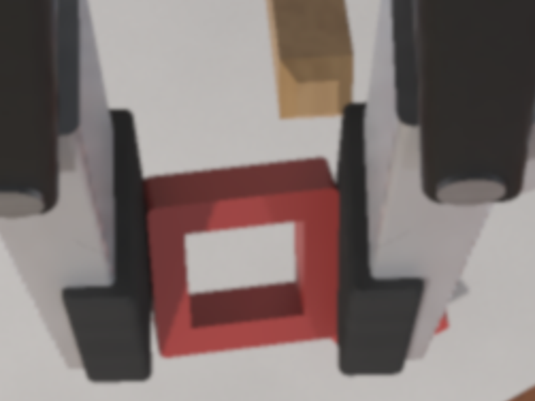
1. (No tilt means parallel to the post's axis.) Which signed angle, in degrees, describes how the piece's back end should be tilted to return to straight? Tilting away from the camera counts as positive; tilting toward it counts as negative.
+5.1°
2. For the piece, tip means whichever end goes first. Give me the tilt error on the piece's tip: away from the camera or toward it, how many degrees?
Away from the camera, 5.1°
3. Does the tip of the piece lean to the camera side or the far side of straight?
It leans to the far side, by 5.1°.
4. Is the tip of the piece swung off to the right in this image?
No.
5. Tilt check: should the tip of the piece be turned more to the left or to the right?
right
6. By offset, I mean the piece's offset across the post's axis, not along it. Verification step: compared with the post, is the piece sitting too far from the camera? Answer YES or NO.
NO
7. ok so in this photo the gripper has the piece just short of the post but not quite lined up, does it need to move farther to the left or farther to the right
farther to the right
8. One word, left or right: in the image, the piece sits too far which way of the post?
left
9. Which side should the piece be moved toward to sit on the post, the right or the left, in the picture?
right
